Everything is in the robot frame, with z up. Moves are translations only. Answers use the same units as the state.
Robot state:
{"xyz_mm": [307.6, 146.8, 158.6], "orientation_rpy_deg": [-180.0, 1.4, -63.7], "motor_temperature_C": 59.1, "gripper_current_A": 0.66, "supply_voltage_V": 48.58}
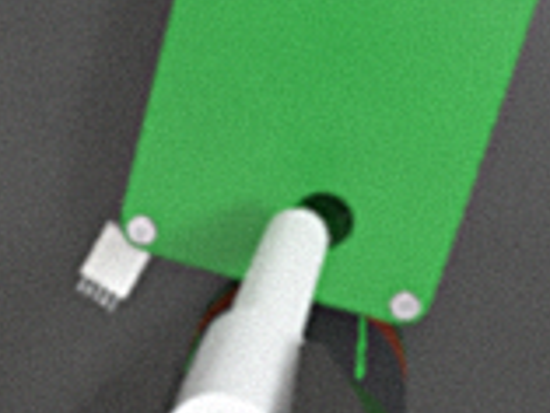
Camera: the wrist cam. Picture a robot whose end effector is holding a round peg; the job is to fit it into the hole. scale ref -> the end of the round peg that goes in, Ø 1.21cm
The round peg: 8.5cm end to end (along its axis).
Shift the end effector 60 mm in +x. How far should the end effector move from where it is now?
[60.0, 0.0, 0.0]
